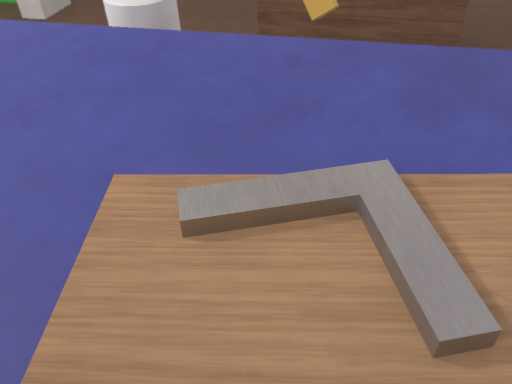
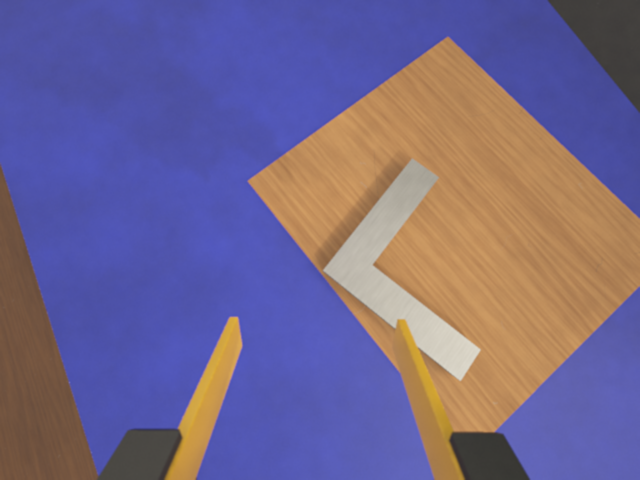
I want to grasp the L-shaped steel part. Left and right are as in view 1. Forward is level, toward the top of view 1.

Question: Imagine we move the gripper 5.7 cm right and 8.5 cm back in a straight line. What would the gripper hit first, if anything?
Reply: Nothing
